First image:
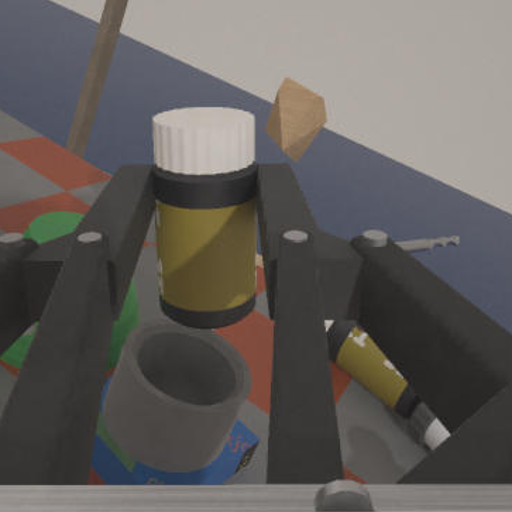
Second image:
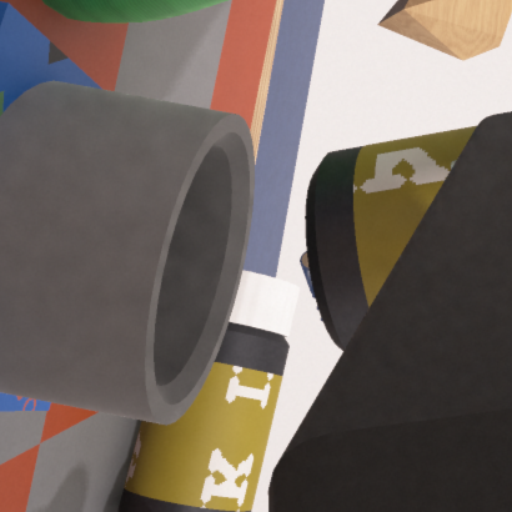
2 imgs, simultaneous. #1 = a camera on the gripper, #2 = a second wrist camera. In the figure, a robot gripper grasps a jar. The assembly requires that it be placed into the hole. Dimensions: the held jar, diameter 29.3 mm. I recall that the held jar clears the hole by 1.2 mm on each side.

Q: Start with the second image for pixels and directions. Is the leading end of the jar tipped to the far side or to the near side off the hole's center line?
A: Far side
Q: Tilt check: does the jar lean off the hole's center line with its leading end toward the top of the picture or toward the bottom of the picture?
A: Down
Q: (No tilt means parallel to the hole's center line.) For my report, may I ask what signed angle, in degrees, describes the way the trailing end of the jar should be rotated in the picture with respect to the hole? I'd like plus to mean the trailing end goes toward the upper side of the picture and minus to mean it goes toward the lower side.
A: -18.9°
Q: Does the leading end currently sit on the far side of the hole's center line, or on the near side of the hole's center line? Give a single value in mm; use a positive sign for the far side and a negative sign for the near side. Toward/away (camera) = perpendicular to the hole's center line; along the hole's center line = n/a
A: 6.7
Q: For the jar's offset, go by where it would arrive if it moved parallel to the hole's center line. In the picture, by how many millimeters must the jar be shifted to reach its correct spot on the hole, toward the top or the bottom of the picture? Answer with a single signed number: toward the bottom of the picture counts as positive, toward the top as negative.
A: +4.2 mm
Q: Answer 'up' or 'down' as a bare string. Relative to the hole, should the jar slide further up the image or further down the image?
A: down
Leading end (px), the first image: (208, 306)
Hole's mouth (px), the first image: (189, 361)
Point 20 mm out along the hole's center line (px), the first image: (211, 309)
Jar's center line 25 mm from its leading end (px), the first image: (206, 231)
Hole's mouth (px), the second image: (207, 266)
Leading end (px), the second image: (335, 258)
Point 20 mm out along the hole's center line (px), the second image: (357, 294)
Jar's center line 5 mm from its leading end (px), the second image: (370, 252)
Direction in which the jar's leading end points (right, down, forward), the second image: [-0.98, 0.17, 0.13]
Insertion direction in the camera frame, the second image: [-0.98, -0.18, 0.03]
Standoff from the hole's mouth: 15.4 mm
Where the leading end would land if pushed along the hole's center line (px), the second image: (227, 237)
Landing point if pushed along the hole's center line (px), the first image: (191, 345)
